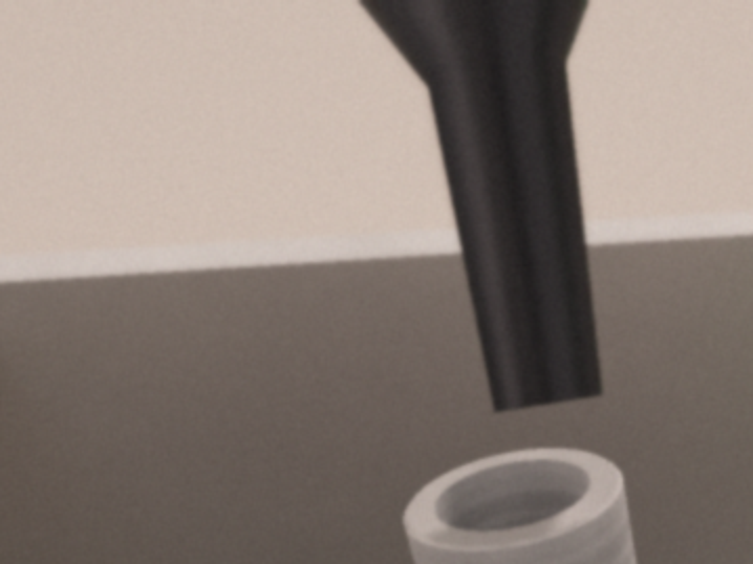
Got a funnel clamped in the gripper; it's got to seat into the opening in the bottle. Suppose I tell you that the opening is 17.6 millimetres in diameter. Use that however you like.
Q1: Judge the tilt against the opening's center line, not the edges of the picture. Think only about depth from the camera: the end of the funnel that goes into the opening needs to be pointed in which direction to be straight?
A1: Away from the camera
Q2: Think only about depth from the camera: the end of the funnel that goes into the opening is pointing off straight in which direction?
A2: Toward the camera
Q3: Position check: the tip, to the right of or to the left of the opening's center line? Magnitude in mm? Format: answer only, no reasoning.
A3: 5.8 mm right
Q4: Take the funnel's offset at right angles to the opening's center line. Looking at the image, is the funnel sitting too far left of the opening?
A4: No
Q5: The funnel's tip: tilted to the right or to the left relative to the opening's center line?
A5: left
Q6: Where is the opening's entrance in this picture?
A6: (511, 493)
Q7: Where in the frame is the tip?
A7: (548, 403)
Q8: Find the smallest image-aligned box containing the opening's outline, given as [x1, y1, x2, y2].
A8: [434, 459, 589, 530]
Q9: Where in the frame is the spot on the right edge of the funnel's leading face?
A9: (603, 395)
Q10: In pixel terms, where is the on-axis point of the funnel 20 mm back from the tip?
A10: (518, 213)
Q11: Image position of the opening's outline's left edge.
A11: (433, 508)
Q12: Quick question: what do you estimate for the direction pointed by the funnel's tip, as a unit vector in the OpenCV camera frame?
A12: [0.16, 0.98, 0.08]
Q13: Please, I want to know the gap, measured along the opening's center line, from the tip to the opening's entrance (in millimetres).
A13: 9.6
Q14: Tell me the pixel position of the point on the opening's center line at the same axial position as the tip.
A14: (494, 412)
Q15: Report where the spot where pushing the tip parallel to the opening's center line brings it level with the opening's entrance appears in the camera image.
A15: (563, 484)
